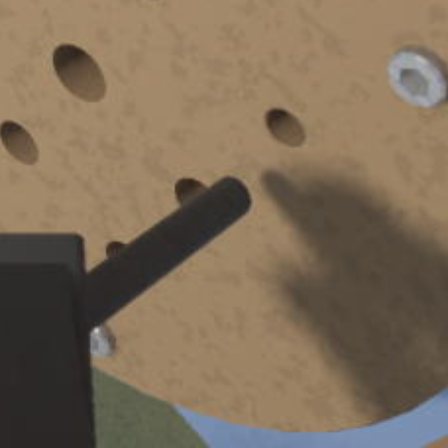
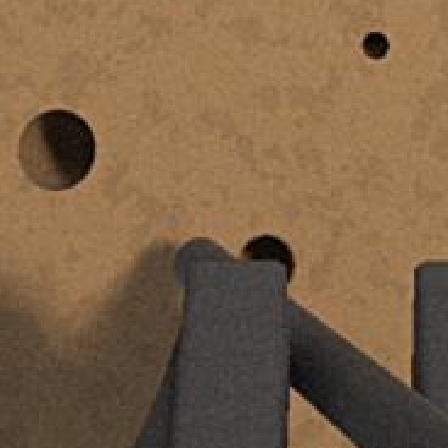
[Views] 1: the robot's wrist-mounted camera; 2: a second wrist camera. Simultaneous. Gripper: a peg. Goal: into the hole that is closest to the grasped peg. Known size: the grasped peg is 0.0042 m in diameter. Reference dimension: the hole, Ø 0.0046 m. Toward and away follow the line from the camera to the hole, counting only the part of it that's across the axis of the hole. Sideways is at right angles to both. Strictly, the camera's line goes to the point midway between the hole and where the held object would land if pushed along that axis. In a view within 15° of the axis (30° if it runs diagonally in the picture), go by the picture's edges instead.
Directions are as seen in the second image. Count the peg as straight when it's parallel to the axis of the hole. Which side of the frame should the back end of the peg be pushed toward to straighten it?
Left

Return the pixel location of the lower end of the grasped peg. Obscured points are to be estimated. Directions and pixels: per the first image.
(232, 196)

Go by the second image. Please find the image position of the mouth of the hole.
(265, 265)

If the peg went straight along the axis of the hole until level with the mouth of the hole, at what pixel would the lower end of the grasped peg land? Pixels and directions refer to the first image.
(268, 156)

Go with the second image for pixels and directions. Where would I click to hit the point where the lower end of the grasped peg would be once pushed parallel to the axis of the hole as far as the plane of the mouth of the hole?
(206, 247)

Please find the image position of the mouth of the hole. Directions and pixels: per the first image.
(284, 129)

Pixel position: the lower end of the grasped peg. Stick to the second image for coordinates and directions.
(199, 265)

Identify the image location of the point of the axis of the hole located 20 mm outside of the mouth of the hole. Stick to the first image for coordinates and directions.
(175, 251)

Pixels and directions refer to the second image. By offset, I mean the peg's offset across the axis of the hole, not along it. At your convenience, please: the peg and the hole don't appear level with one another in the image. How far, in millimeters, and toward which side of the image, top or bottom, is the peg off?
Toward the top, 1.4 mm

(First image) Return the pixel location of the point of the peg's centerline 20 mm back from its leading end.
(125, 274)
